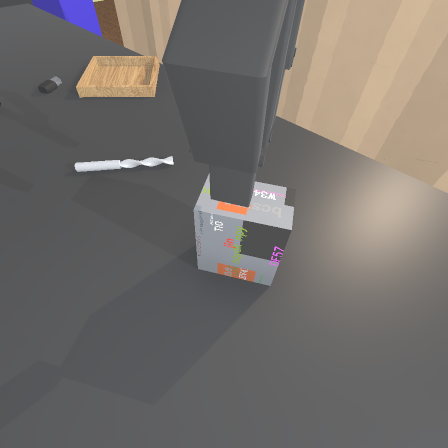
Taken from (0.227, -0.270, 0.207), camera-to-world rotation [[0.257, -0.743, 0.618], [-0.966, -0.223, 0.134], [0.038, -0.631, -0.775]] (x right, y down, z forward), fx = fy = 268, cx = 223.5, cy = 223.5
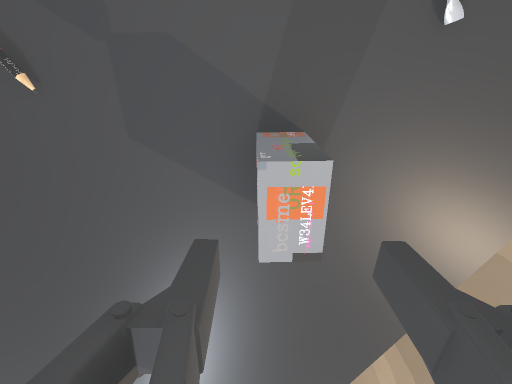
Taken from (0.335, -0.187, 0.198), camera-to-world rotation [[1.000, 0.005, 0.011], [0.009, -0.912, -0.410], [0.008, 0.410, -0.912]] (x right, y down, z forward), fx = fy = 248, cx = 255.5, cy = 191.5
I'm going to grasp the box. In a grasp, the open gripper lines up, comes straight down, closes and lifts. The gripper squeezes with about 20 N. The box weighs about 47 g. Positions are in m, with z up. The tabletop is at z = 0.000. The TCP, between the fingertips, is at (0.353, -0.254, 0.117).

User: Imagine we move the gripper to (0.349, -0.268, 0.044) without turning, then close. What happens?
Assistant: It's held firmly, and lifts cleanly.

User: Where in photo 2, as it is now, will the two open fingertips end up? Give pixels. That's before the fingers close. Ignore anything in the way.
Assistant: (228, 206) and (319, 207)

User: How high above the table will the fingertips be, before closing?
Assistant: 0.044 m

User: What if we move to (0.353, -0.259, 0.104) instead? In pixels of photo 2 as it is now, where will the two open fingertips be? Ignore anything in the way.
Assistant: (223, 249) and (361, 250)

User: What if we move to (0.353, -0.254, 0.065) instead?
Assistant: (230, 200) and (337, 202)

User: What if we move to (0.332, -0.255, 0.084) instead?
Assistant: (187, 218) and (307, 220)
